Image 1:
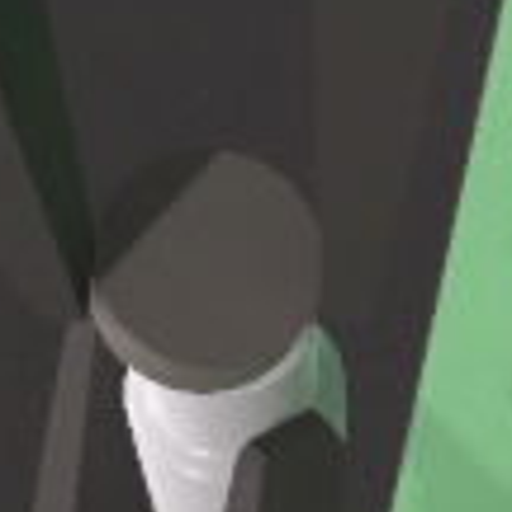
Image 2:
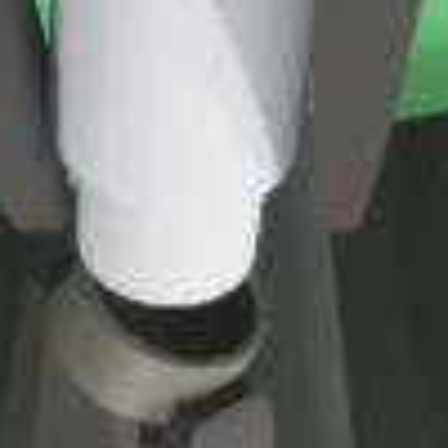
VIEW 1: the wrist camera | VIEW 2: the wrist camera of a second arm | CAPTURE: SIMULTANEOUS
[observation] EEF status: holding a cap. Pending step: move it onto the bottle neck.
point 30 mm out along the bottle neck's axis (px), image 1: (207, 183)
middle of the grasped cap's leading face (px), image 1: (199, 289)
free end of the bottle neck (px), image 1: (225, 314)
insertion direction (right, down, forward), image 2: [0.14, -0.65, -0.75]
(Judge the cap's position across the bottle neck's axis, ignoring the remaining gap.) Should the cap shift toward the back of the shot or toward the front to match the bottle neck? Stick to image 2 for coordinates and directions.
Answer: Toward the back
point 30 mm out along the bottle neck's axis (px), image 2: (156, 383)
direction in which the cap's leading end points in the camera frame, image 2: [0.45, -0.58, -0.68]
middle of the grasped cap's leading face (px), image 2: (176, 288)
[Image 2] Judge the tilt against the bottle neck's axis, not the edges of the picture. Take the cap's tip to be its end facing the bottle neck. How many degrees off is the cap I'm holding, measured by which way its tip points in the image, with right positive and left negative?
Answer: 18°
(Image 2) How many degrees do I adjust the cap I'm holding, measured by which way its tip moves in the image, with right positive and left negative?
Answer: -18°
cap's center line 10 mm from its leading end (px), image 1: (209, 265)
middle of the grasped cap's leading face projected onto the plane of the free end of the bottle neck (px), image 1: (203, 314)
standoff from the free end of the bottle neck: 0.0065 m
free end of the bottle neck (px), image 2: (166, 243)
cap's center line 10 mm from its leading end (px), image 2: (150, 332)
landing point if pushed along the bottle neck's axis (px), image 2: (179, 255)
